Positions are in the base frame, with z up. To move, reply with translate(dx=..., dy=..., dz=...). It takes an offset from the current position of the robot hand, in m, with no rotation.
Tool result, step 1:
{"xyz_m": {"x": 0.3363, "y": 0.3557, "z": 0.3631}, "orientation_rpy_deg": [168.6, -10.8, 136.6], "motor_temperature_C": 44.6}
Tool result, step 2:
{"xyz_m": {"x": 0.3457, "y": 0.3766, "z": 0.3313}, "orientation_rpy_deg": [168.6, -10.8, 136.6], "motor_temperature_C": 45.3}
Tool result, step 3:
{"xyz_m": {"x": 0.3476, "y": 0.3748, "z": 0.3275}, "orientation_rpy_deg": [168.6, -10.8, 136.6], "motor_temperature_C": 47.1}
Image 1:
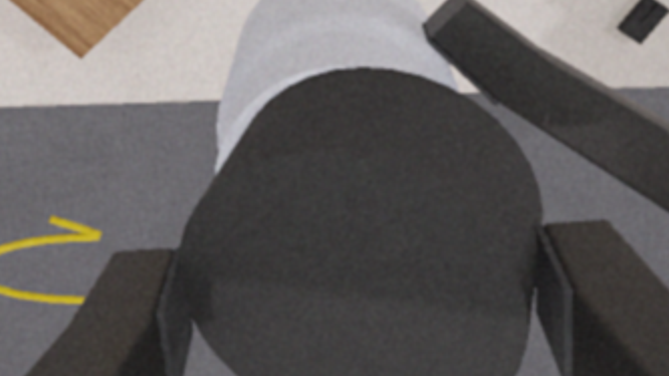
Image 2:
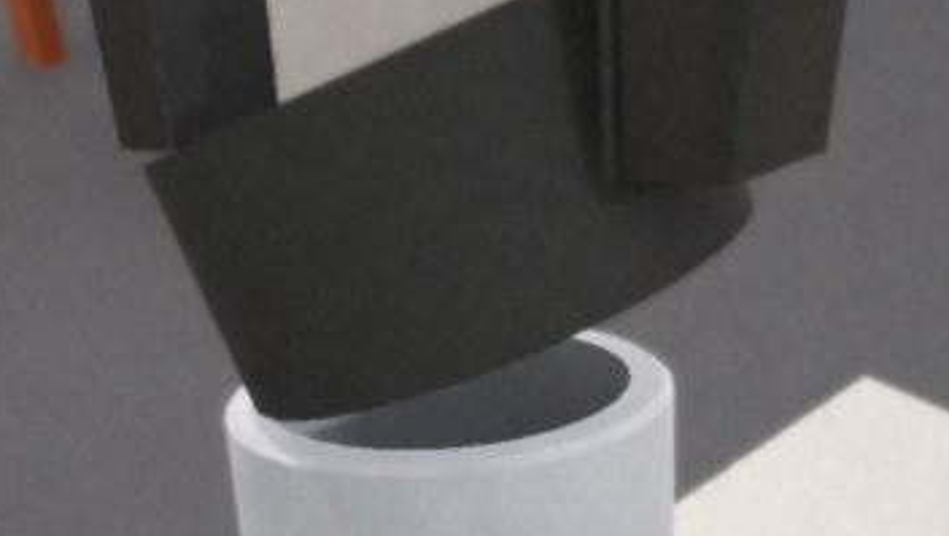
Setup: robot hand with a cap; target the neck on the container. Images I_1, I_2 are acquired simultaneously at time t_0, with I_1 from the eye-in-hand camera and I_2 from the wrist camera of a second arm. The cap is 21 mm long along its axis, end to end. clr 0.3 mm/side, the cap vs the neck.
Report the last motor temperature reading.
47.1 C
